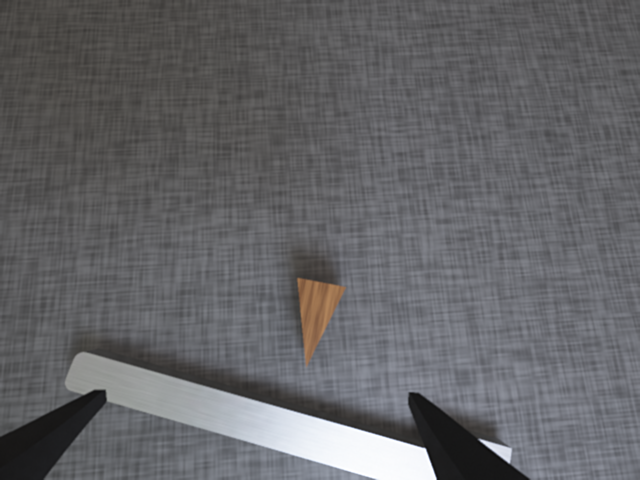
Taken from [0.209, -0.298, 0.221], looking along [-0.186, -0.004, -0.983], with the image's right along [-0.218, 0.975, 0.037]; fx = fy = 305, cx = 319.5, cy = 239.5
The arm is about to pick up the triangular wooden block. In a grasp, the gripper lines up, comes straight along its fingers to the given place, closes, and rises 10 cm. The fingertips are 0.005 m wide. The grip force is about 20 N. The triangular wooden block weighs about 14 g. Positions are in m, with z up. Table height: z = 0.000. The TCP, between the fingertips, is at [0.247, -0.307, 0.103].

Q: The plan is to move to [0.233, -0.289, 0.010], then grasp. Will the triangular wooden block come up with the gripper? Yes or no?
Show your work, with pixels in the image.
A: Open fingertips: [231, 334] and [392, 336]
Their height above the table: 0.010 m
Way in: clear.
The fingers overlap it by 0.021 m from their tips.
Width at the pads: 0.010 m
Once gripped, the pads press on it about 15° from head-on.
Weight: about 14 g
Center of mass: [316, 308]
The pads can hold that.
Answer: Yes
